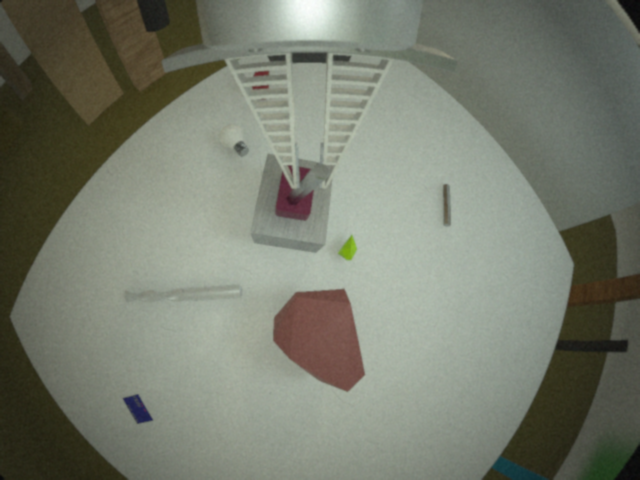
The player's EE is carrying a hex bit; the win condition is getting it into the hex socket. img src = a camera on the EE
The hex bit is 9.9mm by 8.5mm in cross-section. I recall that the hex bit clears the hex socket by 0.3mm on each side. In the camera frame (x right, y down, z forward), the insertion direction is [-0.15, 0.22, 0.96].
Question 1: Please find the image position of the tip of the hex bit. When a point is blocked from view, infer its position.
[294, 196]
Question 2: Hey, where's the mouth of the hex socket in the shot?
[293, 199]
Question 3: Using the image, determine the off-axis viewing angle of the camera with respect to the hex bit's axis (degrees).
20.6°
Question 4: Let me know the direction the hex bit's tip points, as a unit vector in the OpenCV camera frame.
[-0.31, 0.08, 0.95]
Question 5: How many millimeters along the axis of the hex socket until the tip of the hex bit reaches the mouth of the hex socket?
3.6 mm
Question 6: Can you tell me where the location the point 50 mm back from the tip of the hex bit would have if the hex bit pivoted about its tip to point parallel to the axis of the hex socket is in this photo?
[304, 160]
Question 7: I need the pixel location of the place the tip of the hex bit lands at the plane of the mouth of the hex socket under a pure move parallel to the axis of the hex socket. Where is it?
[294, 198]
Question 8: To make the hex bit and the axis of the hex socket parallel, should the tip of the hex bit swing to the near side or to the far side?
Near side
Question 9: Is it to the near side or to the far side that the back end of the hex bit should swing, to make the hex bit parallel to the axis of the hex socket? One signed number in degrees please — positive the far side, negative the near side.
5.5
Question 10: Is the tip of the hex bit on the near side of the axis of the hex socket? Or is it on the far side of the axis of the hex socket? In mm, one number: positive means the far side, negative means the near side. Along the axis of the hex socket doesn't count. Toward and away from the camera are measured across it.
0.9
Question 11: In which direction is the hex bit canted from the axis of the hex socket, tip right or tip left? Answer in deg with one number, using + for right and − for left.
-10.7
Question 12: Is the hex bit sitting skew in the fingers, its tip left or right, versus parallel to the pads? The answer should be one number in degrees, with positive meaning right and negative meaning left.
-18.1
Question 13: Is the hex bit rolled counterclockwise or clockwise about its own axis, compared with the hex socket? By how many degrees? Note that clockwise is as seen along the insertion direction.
Counterclockwise, 6.7°
